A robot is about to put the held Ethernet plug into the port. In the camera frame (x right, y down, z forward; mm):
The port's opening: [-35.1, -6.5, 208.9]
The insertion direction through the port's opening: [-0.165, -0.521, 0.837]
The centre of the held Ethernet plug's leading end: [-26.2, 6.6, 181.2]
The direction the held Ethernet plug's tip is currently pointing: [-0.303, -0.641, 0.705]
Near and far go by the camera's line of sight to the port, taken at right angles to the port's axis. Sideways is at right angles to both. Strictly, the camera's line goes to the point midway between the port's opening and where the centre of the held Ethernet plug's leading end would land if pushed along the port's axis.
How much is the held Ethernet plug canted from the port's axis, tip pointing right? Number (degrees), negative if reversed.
-9
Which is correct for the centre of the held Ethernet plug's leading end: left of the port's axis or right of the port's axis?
Right
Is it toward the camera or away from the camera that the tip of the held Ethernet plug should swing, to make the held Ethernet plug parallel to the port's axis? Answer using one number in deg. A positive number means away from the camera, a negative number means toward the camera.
10
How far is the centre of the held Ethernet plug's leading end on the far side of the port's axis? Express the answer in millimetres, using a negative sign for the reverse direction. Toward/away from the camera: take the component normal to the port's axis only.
-3.6
